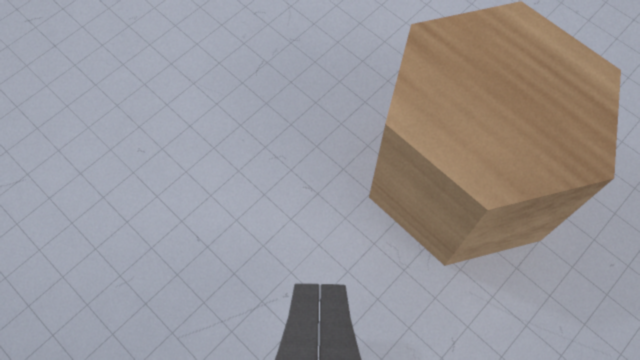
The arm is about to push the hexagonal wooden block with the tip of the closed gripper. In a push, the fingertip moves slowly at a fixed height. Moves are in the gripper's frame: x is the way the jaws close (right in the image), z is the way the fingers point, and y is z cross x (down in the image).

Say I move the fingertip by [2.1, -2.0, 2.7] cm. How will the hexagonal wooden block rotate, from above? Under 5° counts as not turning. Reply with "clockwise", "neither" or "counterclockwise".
clockwise

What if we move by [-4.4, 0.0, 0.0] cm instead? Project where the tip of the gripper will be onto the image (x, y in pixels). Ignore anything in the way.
[111, 290]

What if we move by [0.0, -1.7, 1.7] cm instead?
[321, 184]

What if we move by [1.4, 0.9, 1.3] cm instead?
[377, 287]

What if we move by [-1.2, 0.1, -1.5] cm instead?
[255, 351]

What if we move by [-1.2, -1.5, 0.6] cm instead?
[264, 219]

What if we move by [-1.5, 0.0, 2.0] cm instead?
[256, 240]
